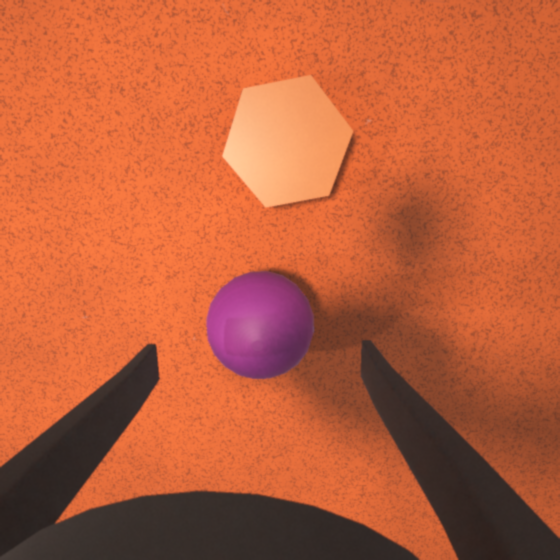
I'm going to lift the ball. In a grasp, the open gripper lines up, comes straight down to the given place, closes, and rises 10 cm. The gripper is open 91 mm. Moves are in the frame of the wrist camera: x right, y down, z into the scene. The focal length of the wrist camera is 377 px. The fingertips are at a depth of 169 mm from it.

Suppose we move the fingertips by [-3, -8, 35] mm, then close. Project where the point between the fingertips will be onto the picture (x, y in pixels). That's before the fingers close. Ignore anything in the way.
[257, 332]

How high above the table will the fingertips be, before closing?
44 mm

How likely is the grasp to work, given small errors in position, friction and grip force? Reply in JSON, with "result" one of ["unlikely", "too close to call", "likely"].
{"result": "too close to call"}

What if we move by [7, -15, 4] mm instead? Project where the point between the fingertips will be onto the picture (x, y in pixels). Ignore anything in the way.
[275, 325]

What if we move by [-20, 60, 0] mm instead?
[215, 493]
